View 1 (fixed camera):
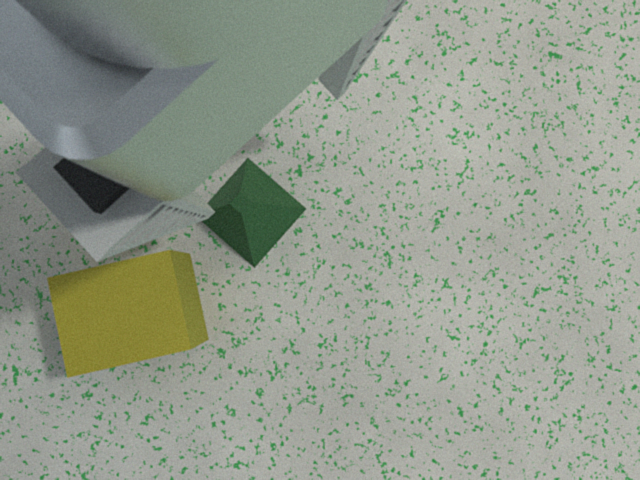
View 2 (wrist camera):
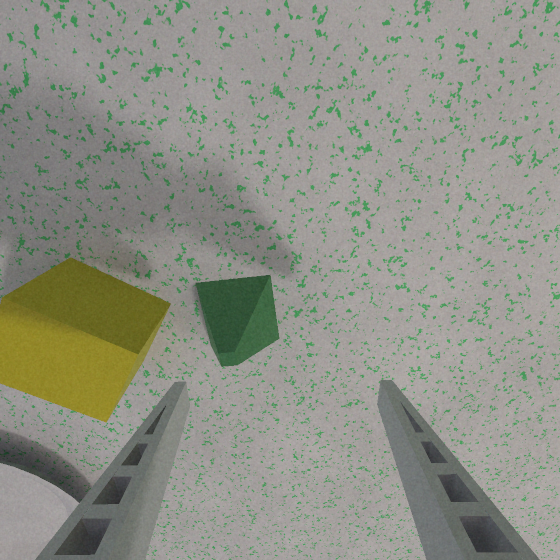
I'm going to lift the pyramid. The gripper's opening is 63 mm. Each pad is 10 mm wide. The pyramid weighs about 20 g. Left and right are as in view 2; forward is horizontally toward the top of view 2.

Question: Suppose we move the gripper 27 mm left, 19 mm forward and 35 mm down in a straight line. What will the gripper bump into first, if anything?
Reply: Nothing
